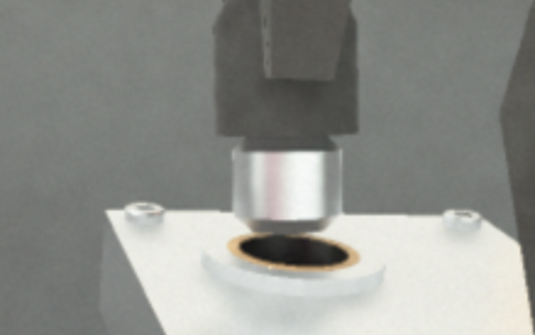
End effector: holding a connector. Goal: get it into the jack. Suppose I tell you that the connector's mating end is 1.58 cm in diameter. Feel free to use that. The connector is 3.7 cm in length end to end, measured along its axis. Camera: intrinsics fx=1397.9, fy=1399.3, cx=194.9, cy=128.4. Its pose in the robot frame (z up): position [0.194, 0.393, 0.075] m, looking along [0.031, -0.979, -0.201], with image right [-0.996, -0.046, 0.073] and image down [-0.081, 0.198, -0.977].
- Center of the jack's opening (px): (293, 251)
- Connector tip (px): (288, 229)
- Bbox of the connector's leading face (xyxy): [250, 225, 325, 234]
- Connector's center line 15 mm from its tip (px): (286, 126)
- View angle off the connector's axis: 83.2°
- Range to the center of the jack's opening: 20.1 cm
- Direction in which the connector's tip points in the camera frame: [0.02, 1.00, 0.05]
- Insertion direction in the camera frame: [-0.07, 0.98, 0.20]
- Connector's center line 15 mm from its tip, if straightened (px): (297, 128)
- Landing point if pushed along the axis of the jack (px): (286, 243)
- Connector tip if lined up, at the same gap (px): (294, 236)
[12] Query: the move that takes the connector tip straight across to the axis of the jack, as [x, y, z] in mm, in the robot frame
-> [-0.9, 3.5, 0.0]
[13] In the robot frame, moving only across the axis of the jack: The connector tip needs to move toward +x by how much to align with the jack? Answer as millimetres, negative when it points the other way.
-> -0.9
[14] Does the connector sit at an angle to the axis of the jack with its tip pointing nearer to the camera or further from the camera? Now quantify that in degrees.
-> 8.5° nearer
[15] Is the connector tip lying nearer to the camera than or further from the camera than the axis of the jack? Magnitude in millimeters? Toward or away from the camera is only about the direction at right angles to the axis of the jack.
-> 3.4 mm further
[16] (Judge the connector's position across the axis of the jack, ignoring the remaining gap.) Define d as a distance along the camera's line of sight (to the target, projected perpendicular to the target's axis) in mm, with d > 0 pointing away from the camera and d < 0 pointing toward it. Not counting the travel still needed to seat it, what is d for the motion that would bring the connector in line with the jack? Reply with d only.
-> -3.4
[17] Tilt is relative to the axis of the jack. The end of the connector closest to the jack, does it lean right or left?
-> It leans right.
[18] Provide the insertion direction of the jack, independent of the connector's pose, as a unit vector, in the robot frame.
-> [0.00, 0.00, -1.00]
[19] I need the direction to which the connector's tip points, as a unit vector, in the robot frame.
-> [-0.10, 0.15, -0.98]
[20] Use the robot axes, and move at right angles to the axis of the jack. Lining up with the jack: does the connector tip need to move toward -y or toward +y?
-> +y
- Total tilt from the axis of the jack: 10.3°
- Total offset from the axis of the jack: 3.6 mm
